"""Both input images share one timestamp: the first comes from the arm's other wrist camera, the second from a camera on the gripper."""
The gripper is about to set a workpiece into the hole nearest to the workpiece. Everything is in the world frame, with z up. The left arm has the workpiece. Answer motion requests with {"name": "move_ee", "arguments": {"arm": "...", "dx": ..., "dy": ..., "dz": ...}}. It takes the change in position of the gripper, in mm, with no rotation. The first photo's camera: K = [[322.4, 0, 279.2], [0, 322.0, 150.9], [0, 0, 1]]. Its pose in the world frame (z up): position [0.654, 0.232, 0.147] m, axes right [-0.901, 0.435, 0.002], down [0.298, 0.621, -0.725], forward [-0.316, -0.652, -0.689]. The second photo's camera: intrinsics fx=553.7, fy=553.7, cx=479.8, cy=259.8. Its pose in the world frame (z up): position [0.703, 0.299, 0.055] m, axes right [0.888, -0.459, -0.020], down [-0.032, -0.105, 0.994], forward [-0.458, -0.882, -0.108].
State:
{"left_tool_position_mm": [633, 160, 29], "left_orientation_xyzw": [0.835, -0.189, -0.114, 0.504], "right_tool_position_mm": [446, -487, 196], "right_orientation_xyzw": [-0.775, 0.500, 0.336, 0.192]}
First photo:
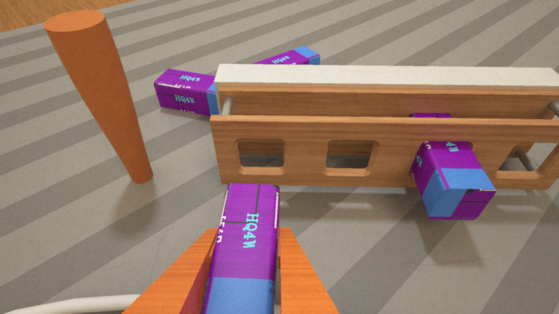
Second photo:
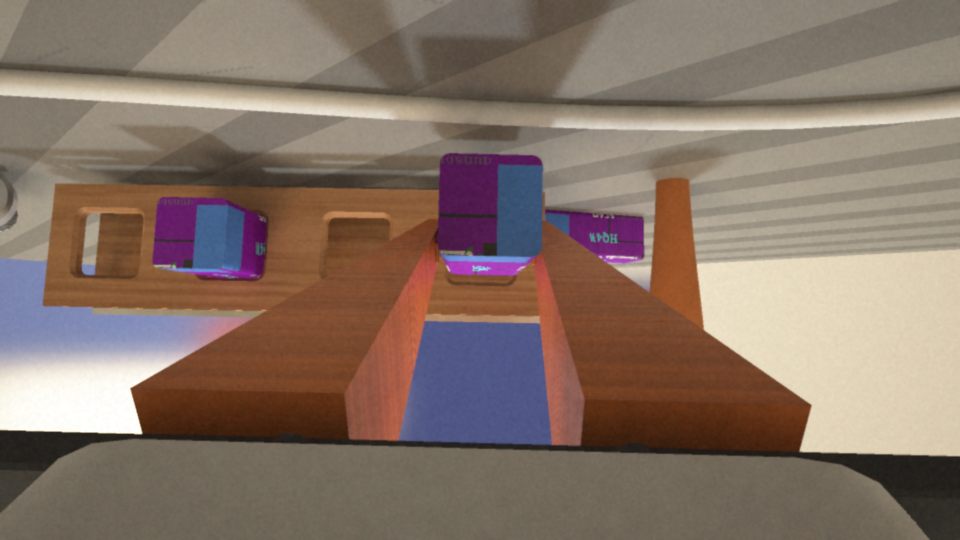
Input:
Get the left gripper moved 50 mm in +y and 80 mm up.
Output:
{"name": "move_ee", "arguments": {"arm": "left", "dx": 0, "dy": 50, "dz": 80}}
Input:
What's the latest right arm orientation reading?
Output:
[-0.775, 0.500, 0.336, 0.192]
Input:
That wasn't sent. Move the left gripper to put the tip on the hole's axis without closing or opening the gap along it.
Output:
{"name": "move_ee", "arguments": {"arm": "left", "dx": -1, "dy": 1, "dz": 0}}
